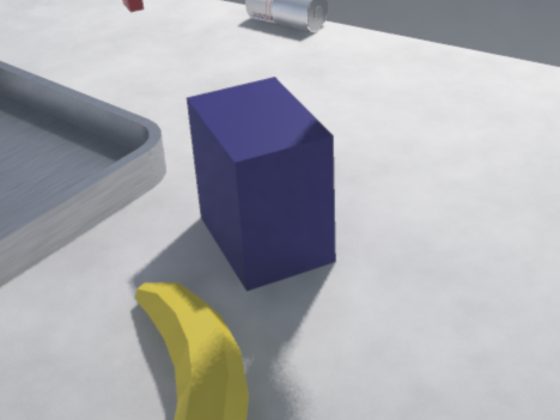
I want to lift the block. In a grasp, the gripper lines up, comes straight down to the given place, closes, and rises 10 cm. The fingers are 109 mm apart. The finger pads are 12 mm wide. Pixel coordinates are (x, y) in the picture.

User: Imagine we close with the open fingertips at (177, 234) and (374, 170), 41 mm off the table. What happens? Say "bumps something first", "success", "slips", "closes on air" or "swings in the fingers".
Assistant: success
